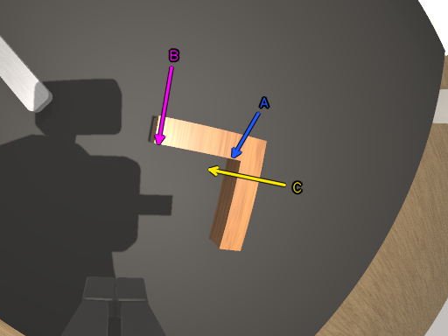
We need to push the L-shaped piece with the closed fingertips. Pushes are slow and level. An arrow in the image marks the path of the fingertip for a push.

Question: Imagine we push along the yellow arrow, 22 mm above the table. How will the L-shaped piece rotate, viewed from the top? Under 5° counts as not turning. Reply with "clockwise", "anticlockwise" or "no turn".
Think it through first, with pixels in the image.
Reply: The push goes from (284, 185) to (209, 169).
In the image, it goes mostly left.
The center of mass is at (221, 170).
The push's line passes through the center of mass.
Pushing left, through the center of mass, slides it with almost no turn.
Answer: no turn
